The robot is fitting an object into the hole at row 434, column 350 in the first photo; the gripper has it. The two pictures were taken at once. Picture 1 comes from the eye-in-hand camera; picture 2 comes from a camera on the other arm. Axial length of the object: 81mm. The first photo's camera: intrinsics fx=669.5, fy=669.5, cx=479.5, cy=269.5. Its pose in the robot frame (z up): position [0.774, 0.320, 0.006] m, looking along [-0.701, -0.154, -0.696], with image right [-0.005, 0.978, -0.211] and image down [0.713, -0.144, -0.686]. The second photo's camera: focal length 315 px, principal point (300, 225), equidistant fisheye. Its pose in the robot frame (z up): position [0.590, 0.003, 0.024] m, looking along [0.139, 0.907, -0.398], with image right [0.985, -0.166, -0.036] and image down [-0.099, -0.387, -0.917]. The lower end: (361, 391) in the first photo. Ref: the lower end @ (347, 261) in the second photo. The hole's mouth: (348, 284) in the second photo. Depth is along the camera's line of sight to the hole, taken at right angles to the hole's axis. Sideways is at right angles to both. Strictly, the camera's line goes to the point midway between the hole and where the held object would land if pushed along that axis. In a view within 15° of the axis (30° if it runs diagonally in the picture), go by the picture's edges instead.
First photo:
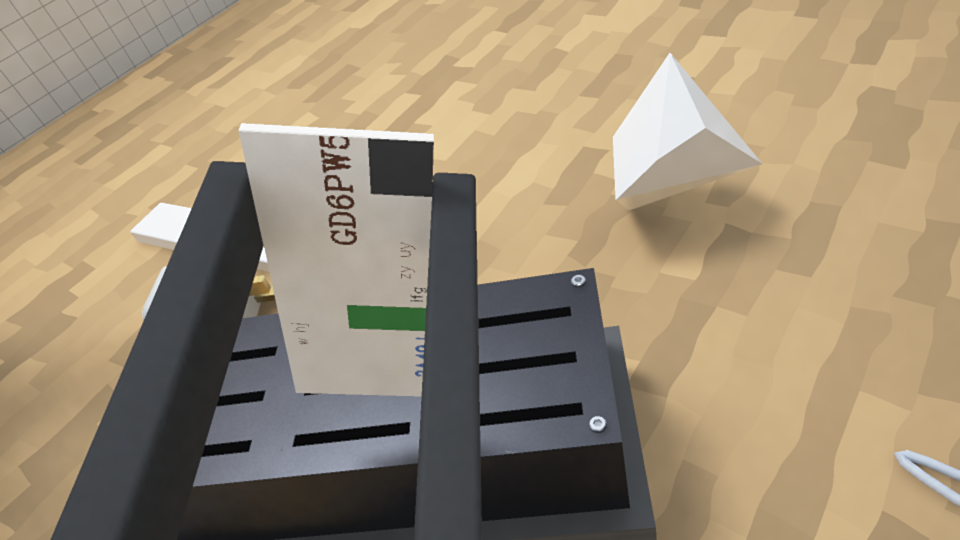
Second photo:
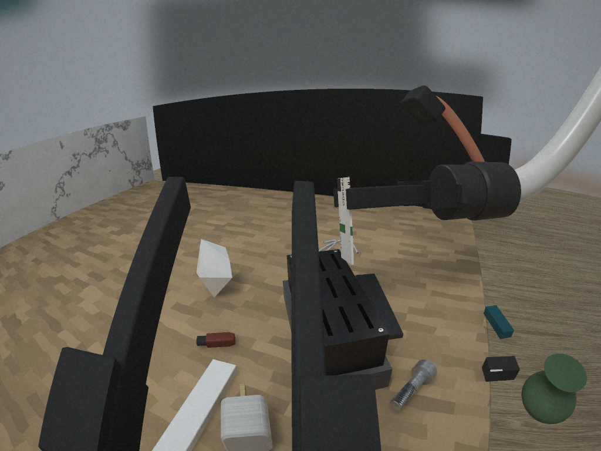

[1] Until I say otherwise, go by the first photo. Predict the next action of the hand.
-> Tilt the object's upper end 13° left and 10° away from the camera, pivoting on its lower end. Move the object 8.4 mm left and 6.8 mm away from the camera. Then slide it straight in.
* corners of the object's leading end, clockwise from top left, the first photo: (297, 386), (425, 390), (425, 397), (296, 393)
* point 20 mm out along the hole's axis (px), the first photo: (325, 395)
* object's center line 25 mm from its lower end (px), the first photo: (356, 332)
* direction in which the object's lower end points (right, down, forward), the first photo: [-0.08, 0.69, 0.72]
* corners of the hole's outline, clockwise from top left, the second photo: (341, 275), (345, 275), (356, 294), (352, 295)
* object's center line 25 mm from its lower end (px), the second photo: (346, 236)
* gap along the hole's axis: 21.1 mm
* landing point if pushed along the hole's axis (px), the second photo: (346, 279)
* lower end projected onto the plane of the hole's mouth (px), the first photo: (386, 433)
